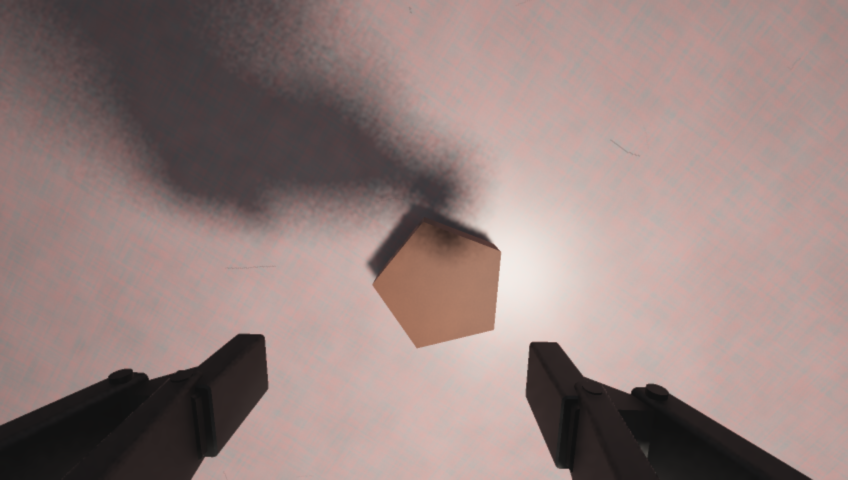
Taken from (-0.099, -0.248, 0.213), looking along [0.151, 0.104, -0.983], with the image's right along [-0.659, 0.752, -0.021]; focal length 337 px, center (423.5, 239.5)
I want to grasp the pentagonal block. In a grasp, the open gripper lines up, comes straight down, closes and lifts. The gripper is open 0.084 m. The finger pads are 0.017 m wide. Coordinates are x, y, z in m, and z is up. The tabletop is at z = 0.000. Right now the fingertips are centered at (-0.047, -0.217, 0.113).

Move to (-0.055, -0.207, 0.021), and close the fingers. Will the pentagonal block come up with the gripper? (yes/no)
yes

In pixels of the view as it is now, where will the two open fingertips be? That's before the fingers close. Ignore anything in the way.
(362, 280) and (504, 283)

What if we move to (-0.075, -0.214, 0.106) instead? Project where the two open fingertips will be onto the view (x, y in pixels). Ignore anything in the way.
(335, 299) and (587, 306)

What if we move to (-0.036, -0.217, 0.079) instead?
(290, 335) and (485, 340)

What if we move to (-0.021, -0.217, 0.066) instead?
(282, 345) and (459, 350)

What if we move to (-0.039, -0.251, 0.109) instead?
(176, 308) and (429, 314)
